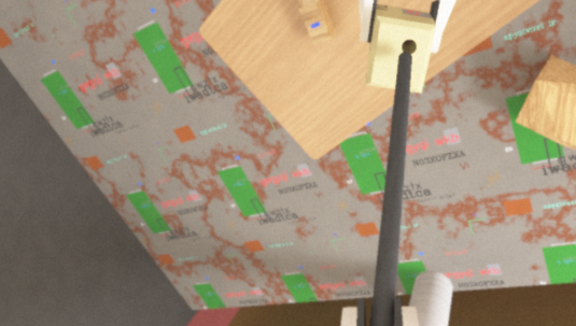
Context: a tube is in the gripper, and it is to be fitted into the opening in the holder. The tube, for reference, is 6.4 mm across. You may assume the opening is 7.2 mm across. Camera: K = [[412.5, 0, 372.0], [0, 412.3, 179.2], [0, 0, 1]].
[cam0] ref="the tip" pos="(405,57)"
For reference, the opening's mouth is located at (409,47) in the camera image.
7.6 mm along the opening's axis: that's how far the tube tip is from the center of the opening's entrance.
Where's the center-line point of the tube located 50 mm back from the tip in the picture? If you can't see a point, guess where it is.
(398,136)
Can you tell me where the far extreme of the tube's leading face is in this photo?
(407,63)
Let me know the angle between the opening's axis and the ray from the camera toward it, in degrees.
16°
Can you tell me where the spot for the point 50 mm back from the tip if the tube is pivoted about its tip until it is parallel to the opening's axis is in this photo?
(415,99)
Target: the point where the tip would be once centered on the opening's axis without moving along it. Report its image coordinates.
(410,51)
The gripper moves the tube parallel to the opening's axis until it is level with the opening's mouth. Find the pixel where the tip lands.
(404,53)
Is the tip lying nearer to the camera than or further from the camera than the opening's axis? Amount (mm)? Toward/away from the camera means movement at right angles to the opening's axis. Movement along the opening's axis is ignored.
further, 2 mm
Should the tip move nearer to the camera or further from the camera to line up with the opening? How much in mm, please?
nearer, 2 mm
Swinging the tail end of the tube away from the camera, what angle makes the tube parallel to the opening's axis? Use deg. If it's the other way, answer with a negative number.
-16
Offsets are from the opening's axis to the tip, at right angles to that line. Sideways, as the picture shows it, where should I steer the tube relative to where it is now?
Further right
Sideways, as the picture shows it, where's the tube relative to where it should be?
Too far left
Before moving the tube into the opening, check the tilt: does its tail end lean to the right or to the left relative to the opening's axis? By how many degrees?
left, 11°
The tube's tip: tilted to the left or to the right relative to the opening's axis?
right
